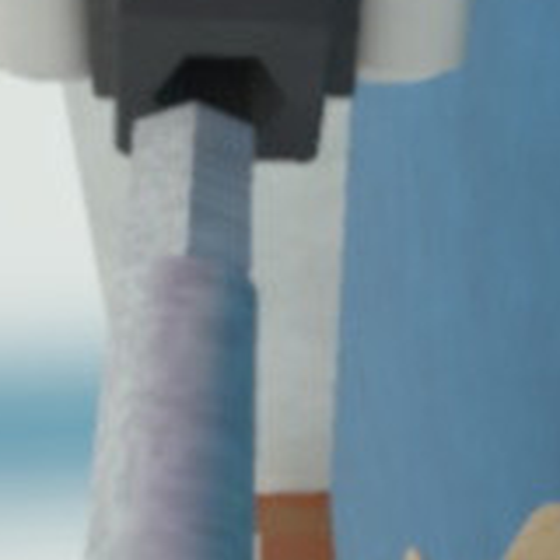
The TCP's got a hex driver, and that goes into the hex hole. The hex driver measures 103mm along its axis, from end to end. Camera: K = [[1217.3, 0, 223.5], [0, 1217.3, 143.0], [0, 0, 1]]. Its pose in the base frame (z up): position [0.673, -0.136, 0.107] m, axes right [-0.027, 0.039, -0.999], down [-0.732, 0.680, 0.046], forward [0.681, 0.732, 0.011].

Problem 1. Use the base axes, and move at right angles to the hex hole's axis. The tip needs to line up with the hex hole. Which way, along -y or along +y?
-y
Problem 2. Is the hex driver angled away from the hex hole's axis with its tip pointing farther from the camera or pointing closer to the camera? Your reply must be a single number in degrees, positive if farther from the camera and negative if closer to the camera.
-4
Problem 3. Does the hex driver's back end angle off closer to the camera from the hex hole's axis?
No
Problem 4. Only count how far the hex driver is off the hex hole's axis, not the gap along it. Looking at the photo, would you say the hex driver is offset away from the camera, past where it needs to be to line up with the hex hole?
Yes
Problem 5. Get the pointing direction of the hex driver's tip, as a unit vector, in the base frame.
[1.00, -0.07, -0.06]
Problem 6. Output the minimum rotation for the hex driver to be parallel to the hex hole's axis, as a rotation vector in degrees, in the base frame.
[0, -1, 4]
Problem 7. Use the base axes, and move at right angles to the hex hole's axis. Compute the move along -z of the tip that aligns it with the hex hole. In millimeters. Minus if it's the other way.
1
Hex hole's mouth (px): (220,99)
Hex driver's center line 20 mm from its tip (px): (173,487)
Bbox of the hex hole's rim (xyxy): [154, 54, 285, 141]
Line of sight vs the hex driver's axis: 51°
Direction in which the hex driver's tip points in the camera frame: [0.03, -0.78, 0.62]
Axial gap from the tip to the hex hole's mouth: 2 mm
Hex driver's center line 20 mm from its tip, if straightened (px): (180,472)
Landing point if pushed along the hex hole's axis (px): (195,116)
